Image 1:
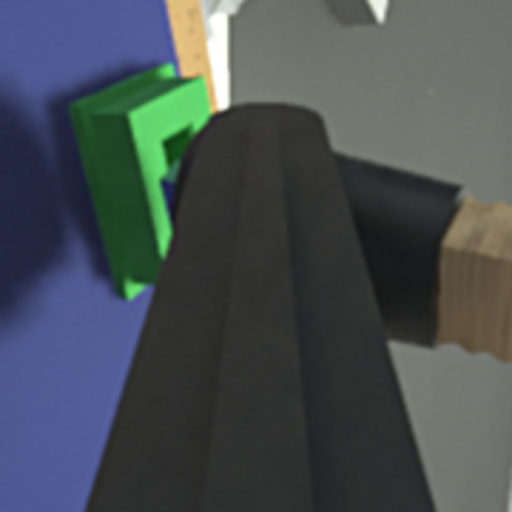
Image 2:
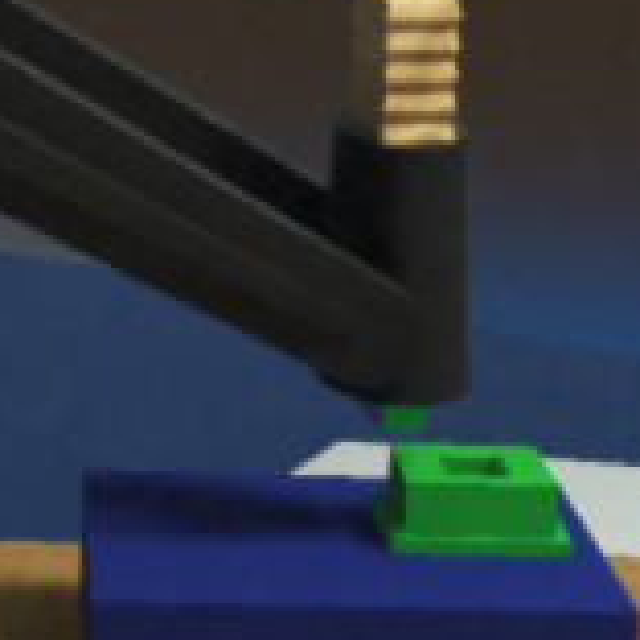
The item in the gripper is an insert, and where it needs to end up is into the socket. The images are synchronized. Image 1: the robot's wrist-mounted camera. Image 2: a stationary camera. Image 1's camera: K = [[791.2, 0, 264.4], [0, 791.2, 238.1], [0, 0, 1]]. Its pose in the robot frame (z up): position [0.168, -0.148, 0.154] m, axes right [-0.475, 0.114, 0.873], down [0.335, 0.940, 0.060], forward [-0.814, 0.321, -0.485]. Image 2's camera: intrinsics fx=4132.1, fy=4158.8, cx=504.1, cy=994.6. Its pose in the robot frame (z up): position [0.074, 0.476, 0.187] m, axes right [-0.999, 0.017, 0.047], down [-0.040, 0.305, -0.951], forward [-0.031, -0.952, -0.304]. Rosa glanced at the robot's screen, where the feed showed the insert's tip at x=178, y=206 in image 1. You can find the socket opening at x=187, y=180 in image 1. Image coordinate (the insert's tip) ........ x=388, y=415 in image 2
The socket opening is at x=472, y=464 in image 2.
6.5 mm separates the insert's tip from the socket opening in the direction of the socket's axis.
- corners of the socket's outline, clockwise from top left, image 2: x=438, y=452, x=494, y=454, x=507, y=475, x=449, y=474
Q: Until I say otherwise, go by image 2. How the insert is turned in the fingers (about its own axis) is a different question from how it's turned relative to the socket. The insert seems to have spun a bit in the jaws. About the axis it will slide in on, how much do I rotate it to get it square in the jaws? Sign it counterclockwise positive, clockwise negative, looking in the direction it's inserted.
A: -12.1°
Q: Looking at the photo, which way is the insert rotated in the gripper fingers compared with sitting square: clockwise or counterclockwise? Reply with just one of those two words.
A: counterclockwise
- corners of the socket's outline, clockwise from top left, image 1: x=163, y=141, x=191, y=125, x=209, y=215, x=183, y=234
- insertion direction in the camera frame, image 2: [-0.05, 0.95, 0.30]
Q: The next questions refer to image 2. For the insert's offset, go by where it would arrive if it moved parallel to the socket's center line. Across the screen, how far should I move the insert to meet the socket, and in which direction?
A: 12.3 mm to the right
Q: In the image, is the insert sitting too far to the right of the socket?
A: No
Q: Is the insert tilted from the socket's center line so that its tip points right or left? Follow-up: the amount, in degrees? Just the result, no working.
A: 0.3 deg left
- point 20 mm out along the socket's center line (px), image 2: x=478, y=324
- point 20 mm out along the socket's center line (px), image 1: x=293, y=183
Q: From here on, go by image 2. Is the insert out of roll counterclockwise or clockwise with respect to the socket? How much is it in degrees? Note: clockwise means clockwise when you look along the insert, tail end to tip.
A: 12.1 deg counterclockwise
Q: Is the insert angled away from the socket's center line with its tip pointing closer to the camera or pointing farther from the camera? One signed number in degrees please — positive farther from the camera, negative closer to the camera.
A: 9.6
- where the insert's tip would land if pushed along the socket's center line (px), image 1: x=143, y=204
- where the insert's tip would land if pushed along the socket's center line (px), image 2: x=387, y=460
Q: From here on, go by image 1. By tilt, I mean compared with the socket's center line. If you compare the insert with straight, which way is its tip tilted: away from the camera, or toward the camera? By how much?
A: Toward the camera, 3.2 degrees
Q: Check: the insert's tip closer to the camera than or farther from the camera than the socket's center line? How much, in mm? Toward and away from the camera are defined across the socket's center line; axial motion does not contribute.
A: 11.6 mm closer
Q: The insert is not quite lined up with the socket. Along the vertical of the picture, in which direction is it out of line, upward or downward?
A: Downward
